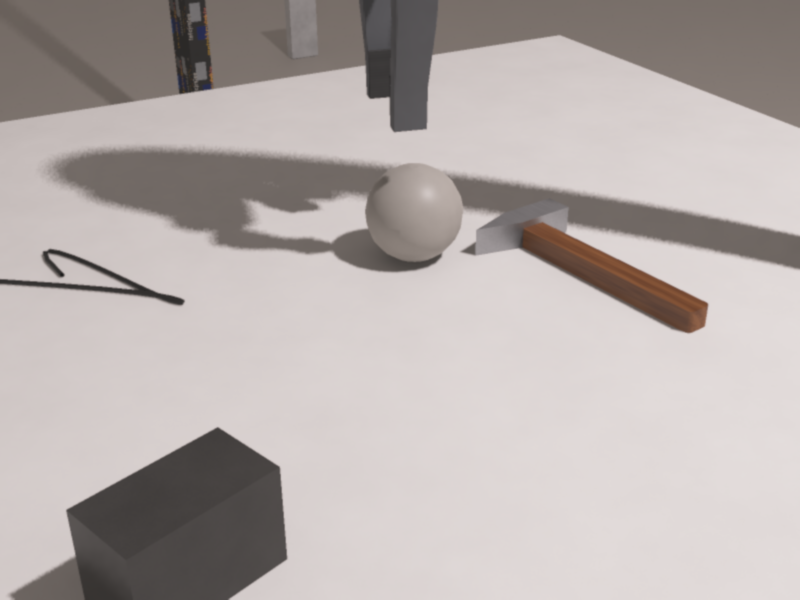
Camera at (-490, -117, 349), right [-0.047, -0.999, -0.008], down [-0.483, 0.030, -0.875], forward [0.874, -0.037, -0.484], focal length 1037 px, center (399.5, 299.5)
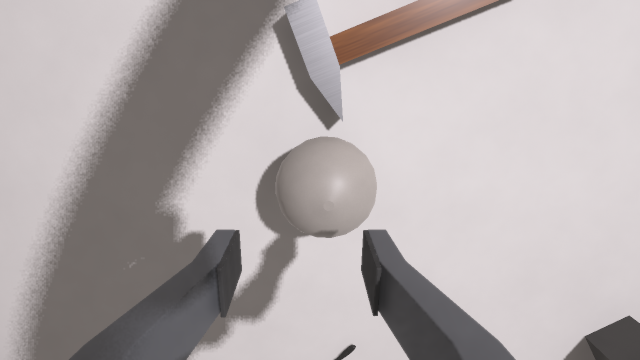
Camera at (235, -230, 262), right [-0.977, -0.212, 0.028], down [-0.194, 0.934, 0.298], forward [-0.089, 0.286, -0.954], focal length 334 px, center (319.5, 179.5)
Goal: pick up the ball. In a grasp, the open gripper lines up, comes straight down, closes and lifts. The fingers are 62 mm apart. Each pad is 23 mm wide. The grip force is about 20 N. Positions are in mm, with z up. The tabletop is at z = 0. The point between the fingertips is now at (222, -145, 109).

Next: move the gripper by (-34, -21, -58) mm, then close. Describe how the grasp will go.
A finger hits the ball on the way in.

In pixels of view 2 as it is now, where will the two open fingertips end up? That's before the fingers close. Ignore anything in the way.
(313, 188) and (405, 188)

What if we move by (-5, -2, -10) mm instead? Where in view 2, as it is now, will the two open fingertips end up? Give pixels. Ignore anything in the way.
(253, 238) and (368, 238)

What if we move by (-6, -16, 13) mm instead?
(252, 236) and (386, 236)

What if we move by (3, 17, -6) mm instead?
(232, 271) and (346, 271)

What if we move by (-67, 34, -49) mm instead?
(343, 275) and (431, 274)

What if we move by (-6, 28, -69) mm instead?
(262, 238) and (346, 238)

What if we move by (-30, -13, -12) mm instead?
(304, 228) and (418, 228)

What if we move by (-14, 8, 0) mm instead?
(265, 267) and (383, 267)

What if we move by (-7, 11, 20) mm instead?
(244, 295) and (376, 294)
